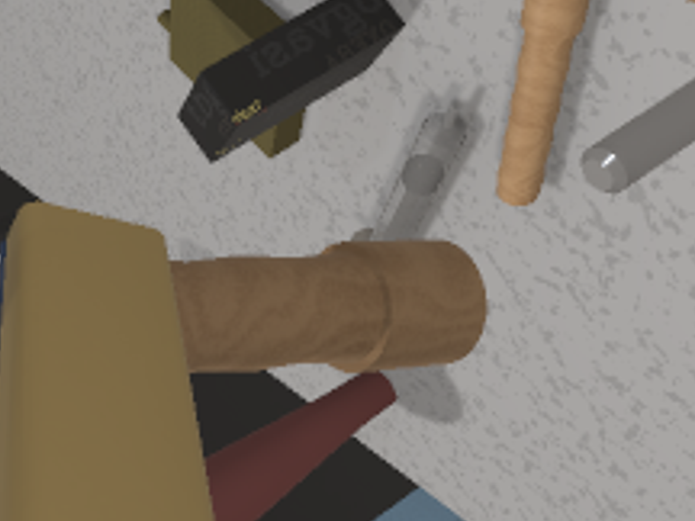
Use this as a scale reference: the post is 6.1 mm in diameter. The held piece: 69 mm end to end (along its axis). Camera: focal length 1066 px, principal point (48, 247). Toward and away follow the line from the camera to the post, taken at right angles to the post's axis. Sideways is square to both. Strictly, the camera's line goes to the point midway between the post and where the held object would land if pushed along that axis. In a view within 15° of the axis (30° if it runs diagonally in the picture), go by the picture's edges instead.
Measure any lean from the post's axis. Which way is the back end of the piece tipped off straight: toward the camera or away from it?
The back end is tipped toward the camera.
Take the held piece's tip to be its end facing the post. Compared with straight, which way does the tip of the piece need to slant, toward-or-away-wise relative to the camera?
Toward the camera
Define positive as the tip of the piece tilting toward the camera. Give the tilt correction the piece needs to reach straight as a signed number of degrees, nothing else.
20.4
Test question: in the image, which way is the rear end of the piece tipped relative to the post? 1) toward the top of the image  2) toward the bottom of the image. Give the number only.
1
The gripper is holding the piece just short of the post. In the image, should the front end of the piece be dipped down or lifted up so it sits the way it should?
up
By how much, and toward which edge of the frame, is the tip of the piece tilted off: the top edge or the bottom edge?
22.2° toward the bottom edge
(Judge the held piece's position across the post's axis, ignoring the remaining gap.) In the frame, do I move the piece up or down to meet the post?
up
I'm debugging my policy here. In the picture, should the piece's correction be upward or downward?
Upward
